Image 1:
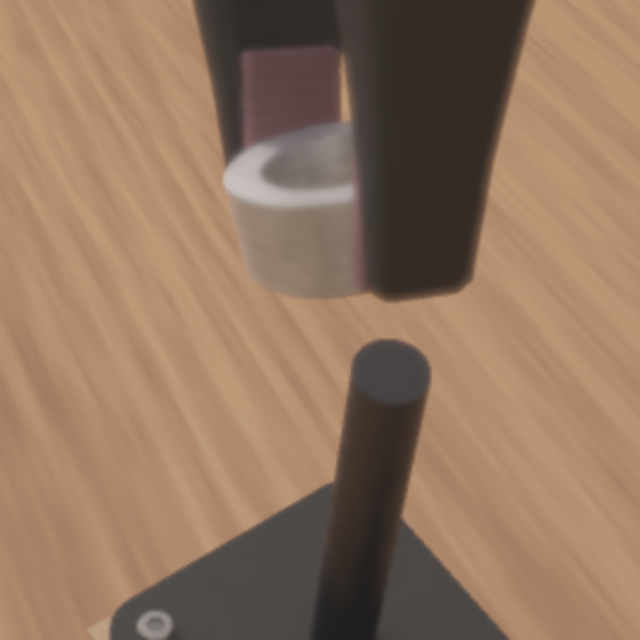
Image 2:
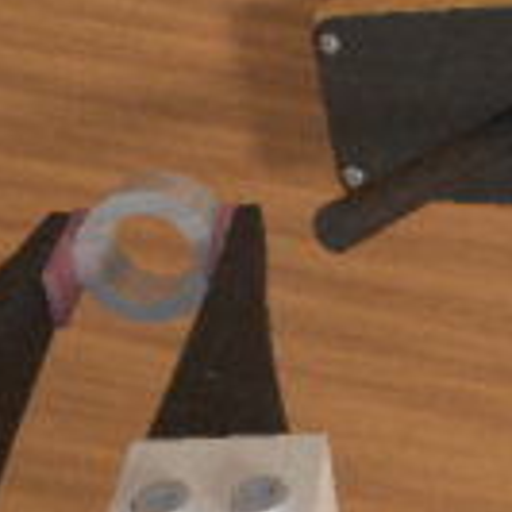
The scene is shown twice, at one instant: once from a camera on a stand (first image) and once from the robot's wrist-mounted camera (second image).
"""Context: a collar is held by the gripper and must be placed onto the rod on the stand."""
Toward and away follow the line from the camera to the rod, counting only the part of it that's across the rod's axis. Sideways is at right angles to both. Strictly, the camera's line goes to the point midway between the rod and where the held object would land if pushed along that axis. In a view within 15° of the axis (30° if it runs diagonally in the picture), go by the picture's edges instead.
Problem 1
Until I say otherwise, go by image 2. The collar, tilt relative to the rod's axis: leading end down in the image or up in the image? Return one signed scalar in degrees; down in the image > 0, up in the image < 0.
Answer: -15
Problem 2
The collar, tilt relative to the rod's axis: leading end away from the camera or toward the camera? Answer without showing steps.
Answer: away
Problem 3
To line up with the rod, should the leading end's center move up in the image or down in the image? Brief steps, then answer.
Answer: Leading end at (162, 233), rod at (332, 229)
Gap along the axis ≈ 30.1 mm
Pushed straight on, it lands at (305, 165)
Its miss has a component of 69.4 px up in the image
Scale that way ≈ 6.35 px/mm
Offset = 69.4 / 6.35 = 10.9 mm
So: down
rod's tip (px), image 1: (391, 370)
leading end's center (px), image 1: (354, 252)
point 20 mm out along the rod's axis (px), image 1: (414, 250)
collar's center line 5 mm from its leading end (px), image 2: (152, 247)
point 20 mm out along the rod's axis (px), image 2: (244, 278)
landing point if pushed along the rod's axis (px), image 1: (327, 438)
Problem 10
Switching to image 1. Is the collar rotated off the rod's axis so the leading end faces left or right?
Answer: right
